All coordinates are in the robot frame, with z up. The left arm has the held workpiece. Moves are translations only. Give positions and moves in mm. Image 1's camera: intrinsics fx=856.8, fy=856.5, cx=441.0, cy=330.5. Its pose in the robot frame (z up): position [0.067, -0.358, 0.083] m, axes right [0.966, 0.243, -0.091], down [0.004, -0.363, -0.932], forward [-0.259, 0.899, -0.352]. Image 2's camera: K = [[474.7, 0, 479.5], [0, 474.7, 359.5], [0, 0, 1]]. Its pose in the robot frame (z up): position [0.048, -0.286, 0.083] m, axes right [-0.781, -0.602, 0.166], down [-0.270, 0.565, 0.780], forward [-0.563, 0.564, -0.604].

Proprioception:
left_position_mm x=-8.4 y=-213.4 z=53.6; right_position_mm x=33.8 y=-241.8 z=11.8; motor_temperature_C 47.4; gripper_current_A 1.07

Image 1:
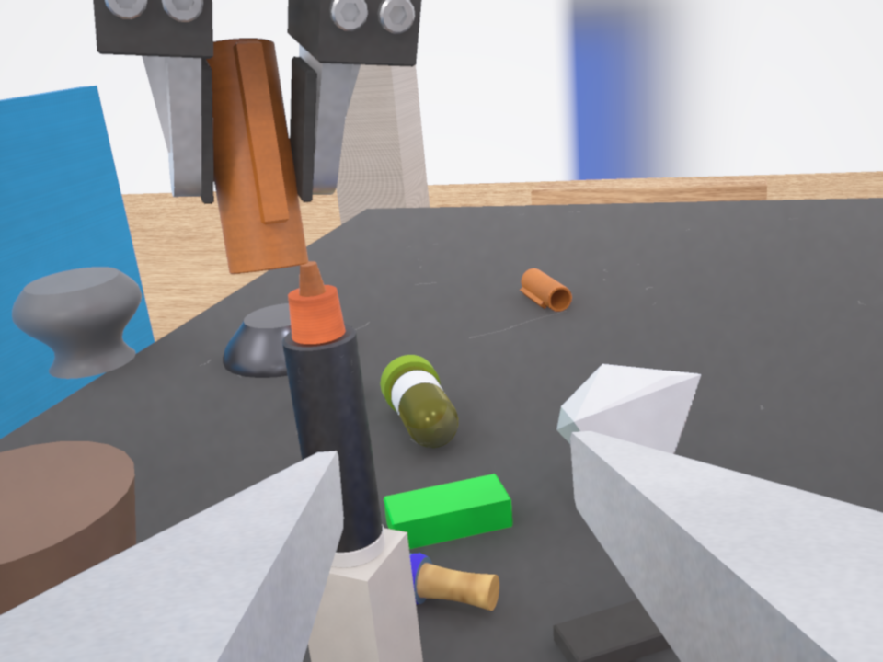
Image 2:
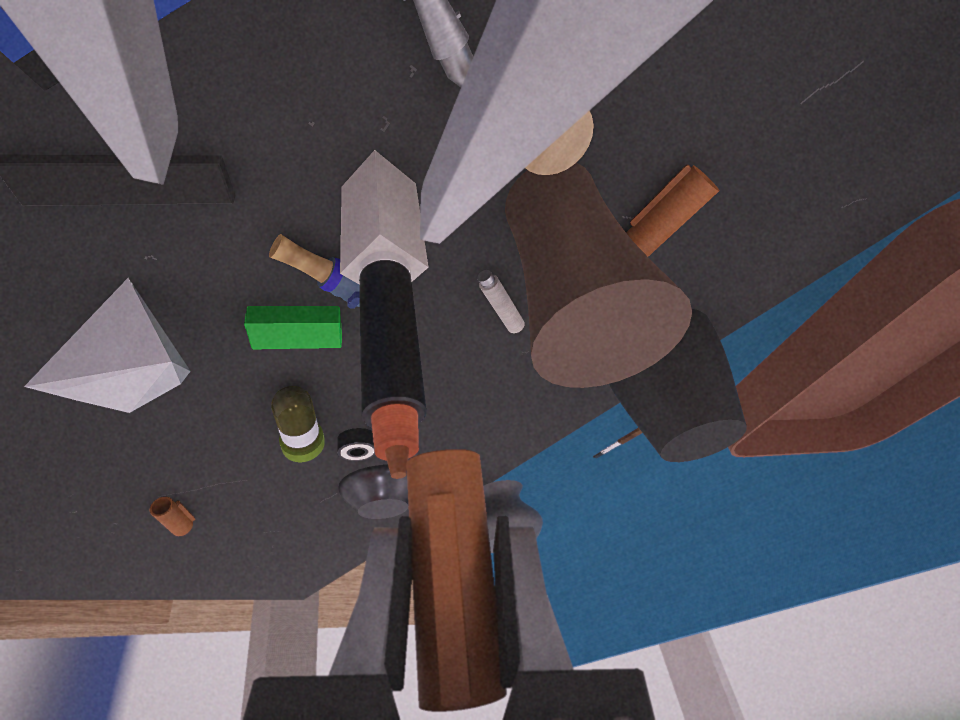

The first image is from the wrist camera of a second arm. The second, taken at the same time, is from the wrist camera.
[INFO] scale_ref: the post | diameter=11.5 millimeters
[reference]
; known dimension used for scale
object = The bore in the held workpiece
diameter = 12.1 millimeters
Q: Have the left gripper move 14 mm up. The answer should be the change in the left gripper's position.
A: x=0.0 y=0.0 z=14.0
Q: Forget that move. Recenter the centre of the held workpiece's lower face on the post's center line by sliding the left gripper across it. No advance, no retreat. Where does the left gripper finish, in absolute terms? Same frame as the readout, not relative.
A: x=-8.3 y=-196.1 z=53.6
